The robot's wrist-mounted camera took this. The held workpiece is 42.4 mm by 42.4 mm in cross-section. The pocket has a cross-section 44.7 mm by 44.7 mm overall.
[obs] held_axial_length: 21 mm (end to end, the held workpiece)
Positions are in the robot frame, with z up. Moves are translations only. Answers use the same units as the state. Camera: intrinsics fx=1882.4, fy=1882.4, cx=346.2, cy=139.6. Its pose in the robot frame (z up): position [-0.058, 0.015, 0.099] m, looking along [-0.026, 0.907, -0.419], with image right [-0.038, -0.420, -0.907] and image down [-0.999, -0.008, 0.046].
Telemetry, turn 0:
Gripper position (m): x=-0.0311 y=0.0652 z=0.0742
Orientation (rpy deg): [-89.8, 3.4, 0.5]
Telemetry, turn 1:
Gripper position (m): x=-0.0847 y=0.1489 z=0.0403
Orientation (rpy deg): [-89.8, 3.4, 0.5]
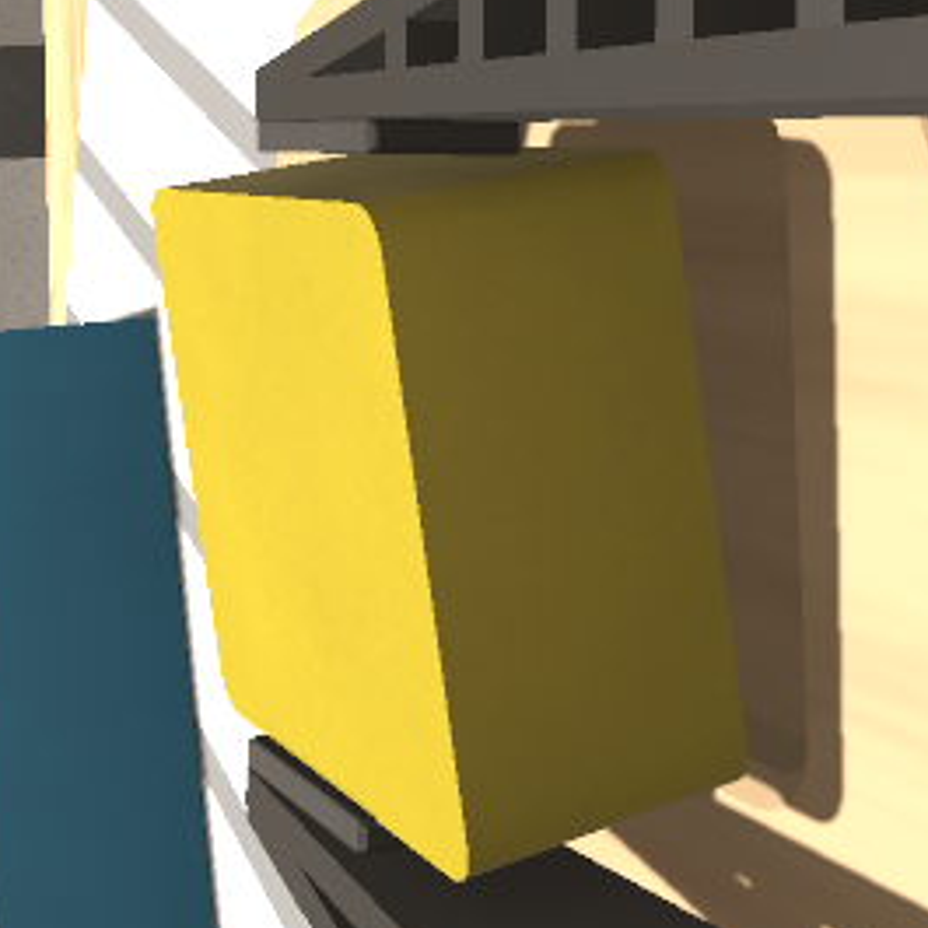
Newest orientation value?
[-89.8, 3.4, 0.5]

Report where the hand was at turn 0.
x=-0.0311 y=0.0652 z=0.0742

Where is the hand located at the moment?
x=-0.0847 y=0.1489 z=0.0403
